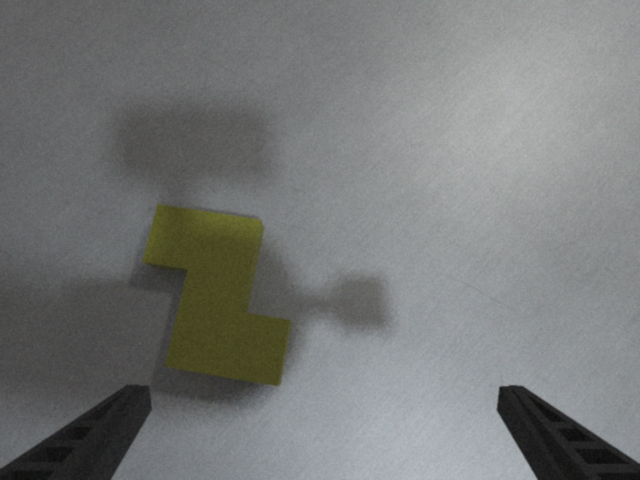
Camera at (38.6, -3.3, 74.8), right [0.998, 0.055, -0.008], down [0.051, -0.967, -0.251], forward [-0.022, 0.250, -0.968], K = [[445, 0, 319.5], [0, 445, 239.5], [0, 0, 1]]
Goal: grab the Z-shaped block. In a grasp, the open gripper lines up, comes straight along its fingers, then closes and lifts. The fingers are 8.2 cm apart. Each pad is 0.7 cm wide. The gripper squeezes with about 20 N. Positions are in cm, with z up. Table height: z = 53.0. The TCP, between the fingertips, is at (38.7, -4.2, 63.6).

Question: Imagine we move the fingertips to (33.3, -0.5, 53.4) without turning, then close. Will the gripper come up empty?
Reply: No.
